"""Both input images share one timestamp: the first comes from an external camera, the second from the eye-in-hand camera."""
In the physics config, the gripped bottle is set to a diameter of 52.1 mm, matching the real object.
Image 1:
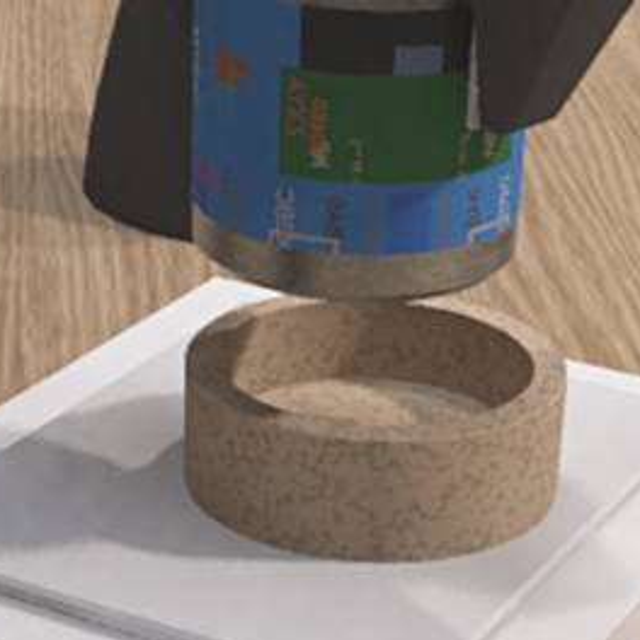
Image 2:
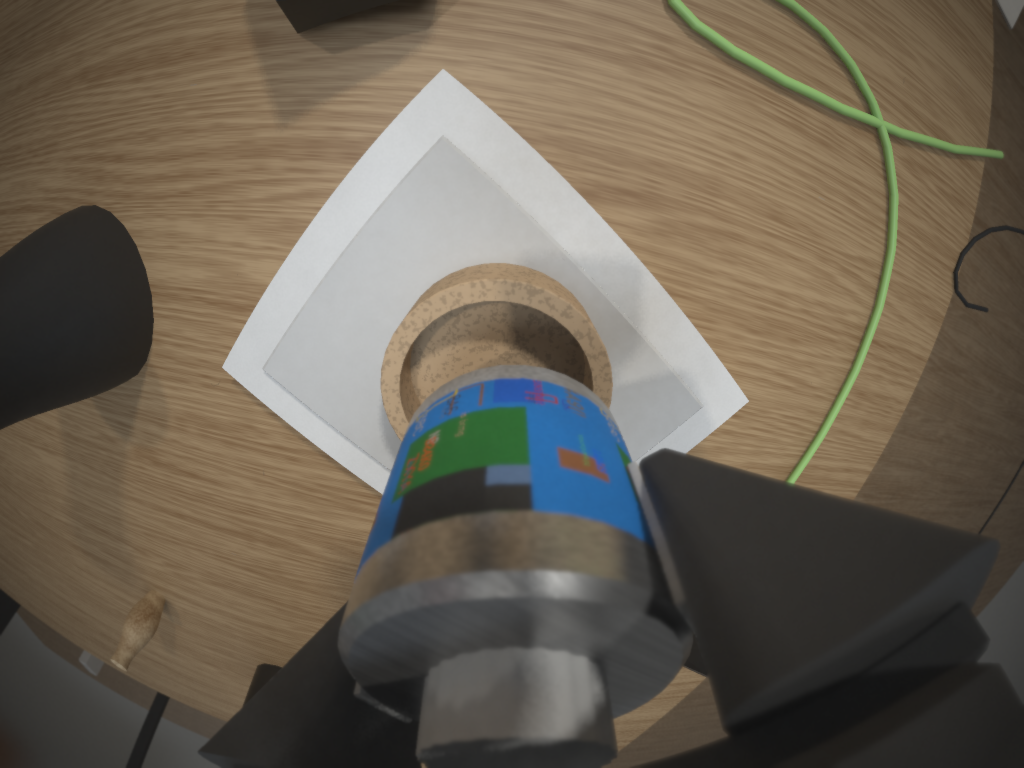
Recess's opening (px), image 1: (376, 359)
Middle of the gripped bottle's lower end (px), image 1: (354, 247)
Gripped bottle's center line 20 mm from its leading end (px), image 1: (359, 126)
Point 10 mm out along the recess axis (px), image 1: (379, 303)
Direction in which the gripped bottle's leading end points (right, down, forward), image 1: [-0.04, 0.86, 0.52]
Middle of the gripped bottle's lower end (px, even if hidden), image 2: (512, 462)
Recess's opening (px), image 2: (495, 396)
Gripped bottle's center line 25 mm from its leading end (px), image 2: (513, 538)
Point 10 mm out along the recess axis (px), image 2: (494, 414)
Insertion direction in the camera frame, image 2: [-0.01, -0.46, 0.89]
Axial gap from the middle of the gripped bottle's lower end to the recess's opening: 21.8 mm
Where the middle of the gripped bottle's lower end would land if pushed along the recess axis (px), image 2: (512, 415)
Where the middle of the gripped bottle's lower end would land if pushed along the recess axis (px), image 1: (348, 372)
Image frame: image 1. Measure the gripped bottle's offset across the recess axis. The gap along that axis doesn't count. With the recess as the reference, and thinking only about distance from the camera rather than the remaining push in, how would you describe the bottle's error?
Closer to the camera than the target
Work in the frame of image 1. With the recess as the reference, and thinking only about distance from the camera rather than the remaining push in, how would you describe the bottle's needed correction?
Further from the camera
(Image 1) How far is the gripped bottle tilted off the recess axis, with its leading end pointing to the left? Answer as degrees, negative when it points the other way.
0
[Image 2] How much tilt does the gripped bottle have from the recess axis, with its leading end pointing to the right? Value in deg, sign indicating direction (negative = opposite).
0
